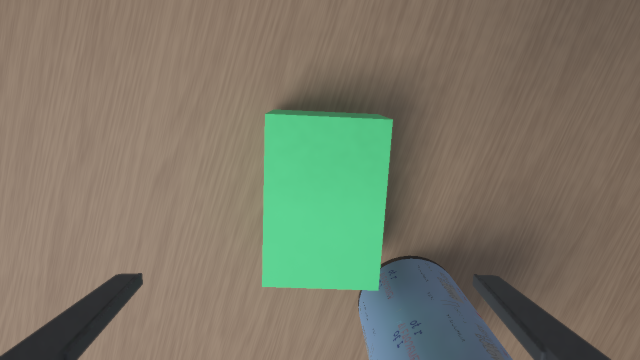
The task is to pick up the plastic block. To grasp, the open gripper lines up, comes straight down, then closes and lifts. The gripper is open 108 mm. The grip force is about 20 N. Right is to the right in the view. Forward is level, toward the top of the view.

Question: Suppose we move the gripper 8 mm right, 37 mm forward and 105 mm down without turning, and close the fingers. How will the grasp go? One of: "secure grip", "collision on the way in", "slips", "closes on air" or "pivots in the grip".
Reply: secure grip

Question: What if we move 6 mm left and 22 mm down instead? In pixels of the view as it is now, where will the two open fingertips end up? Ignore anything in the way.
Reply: (150, 251) and (434, 253)

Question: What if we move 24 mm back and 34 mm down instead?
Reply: (181, 294) and (437, 295)

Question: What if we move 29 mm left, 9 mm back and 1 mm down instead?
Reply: (57, 302) and (382, 303)
